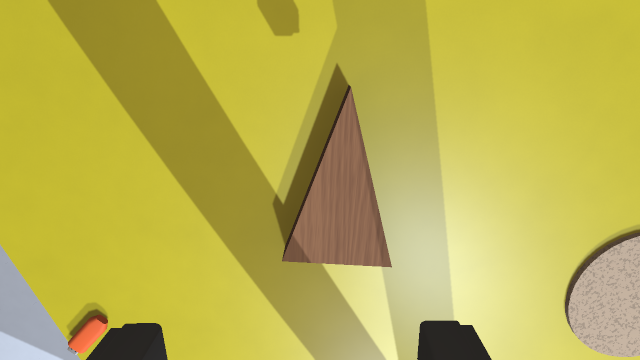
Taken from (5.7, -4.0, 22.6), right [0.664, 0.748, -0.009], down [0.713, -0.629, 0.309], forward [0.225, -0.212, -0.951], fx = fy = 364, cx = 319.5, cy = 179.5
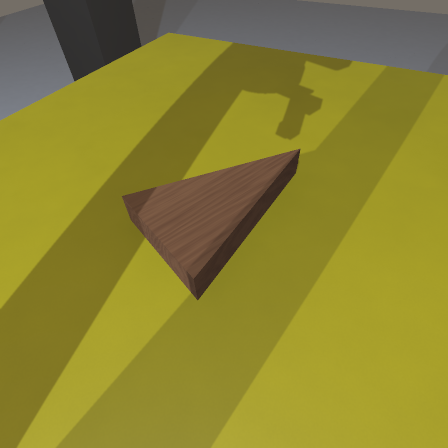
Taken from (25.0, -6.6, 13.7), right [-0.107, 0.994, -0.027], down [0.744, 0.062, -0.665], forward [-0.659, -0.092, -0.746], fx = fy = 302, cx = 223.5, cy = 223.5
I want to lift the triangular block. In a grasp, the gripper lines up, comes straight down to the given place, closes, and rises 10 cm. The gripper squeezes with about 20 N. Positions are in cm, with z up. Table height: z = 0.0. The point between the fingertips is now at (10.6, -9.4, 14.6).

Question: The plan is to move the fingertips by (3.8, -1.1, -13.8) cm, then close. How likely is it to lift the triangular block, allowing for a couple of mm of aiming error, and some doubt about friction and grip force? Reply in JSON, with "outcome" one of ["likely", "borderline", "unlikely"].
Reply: {"outcome": "borderline"}
